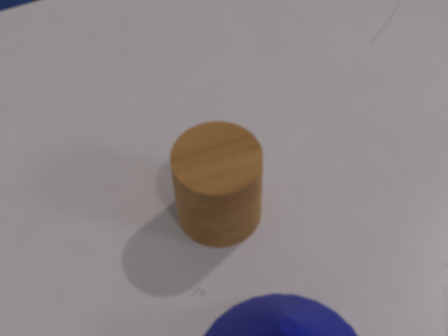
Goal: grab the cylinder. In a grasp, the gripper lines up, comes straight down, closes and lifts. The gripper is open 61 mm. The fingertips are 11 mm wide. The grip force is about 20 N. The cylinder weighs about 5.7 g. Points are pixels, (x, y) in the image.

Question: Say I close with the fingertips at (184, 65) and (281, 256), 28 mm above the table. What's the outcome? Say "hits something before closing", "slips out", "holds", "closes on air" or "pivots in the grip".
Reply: closes on air
